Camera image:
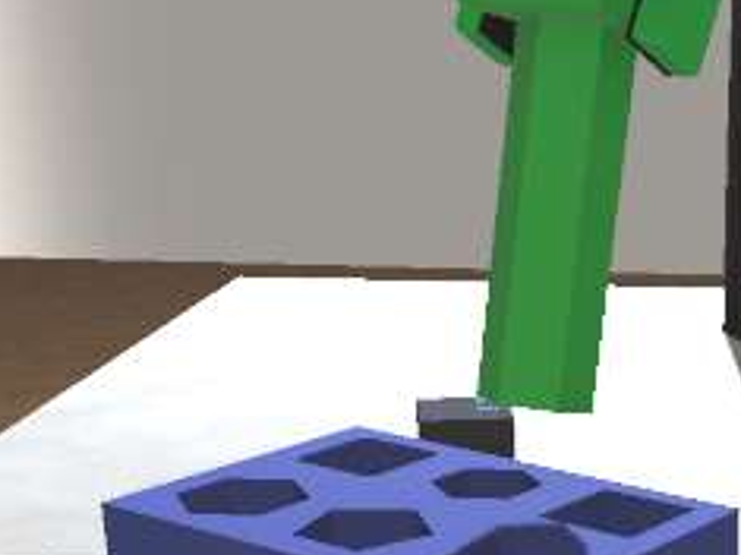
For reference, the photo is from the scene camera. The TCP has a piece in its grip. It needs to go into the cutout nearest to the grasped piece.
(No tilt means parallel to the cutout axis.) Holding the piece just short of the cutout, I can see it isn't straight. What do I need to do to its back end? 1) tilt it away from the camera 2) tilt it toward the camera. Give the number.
2
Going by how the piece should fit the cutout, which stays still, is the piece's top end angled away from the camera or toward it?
The top end is angled 8.7 degrees away from the camera.
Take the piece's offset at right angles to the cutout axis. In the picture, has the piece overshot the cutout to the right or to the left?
It has overshot to the right.
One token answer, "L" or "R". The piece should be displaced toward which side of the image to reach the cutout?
L
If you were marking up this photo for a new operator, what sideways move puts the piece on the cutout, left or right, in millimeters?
Left, 12.1 mm
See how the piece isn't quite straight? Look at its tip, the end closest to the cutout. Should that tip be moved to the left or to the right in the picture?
Right
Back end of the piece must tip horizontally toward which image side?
Left
